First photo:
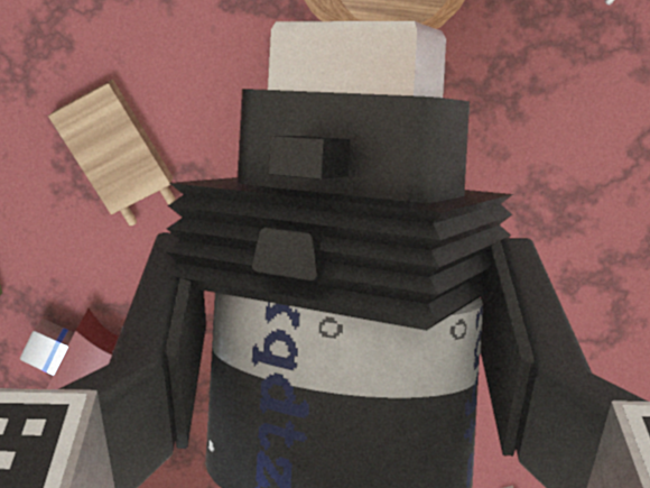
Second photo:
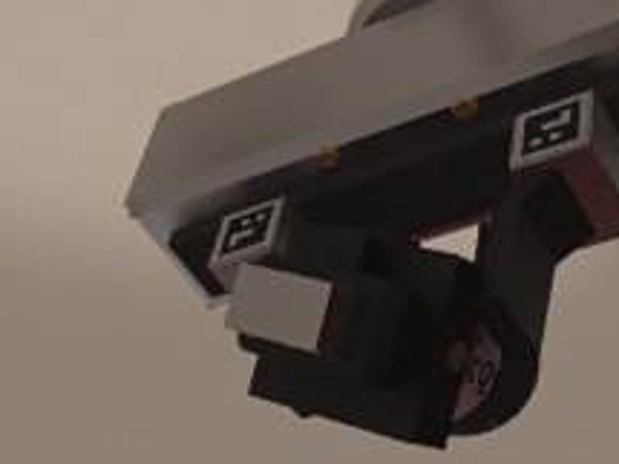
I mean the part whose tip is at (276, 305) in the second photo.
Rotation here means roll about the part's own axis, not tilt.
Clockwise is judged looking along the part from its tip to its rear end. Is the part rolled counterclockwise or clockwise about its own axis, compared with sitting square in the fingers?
clockwise
